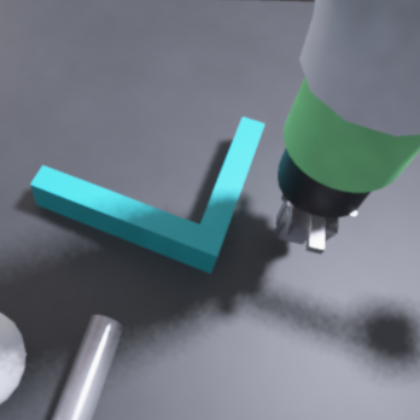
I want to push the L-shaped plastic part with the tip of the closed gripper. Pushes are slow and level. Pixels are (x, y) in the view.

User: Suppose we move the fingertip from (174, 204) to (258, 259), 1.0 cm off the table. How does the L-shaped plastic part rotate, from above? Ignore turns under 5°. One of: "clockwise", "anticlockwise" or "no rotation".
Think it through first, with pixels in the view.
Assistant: In the view, it goes mostly right.
The center of mass is at (172, 201).
The push's line passes through the center of mass.
Pushing right, through the center of mass, slides it with almost no turn.
Answer: no rotation
